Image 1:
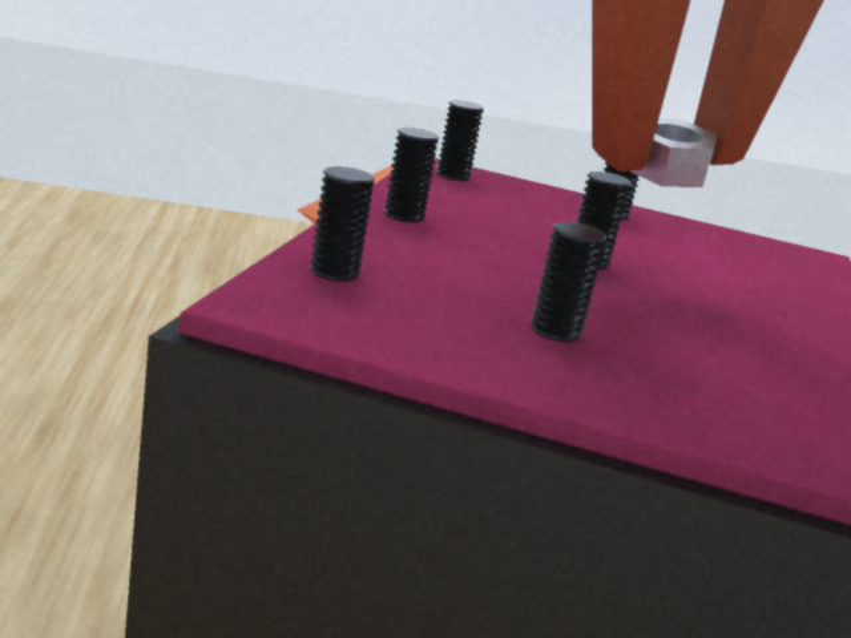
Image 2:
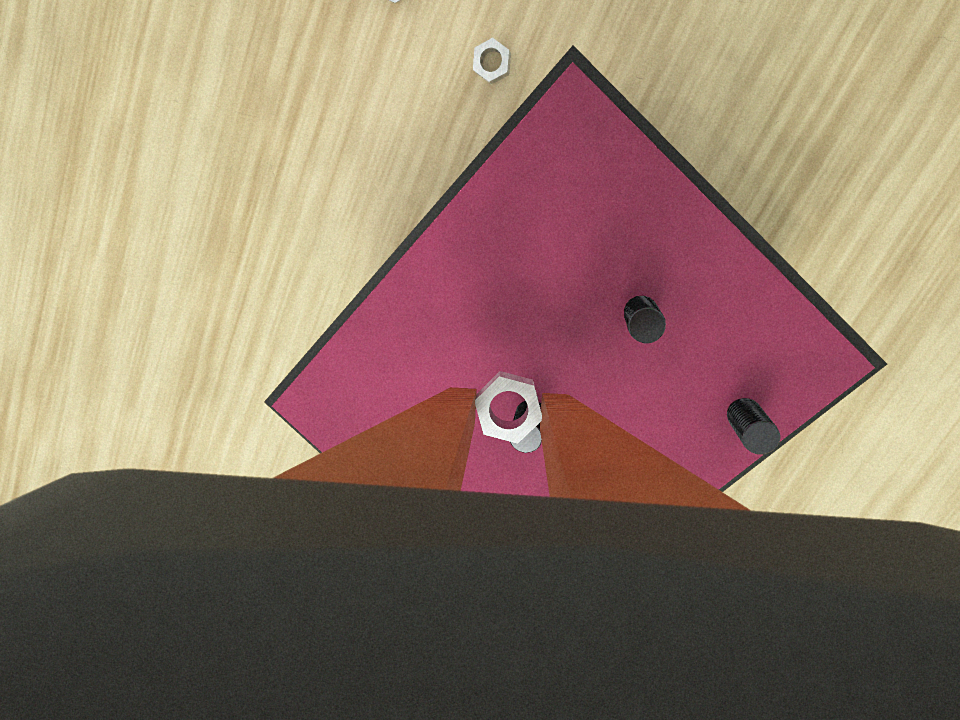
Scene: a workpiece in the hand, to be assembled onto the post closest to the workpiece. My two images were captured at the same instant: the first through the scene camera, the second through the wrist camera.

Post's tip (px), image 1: [609, 177]
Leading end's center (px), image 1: [666, 171]
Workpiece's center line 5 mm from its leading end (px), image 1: [672, 148]
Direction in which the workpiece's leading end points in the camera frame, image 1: [-0.12, 0.85, 0.51]
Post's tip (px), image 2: [525, 437]
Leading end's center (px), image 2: [508, 402]
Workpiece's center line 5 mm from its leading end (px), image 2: [508, 407]
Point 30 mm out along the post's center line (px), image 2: [514, 485]
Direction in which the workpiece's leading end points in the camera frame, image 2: [0.05, -0.16, 0.99]
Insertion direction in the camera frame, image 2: [0.16, -0.26, 0.95]
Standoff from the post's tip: 5.3 mm
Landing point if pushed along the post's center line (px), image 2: [510, 396]
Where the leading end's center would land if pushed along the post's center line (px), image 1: [659, 195]

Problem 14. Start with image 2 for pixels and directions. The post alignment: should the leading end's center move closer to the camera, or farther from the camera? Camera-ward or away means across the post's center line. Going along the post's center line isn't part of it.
Farther

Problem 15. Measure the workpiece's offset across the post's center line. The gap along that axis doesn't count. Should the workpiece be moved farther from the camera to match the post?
Yes

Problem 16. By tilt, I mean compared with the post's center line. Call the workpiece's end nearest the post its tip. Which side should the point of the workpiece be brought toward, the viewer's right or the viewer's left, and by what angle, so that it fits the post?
The viewer's right, 4°

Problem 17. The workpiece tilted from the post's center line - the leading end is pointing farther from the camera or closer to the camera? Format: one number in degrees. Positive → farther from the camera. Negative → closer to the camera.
8
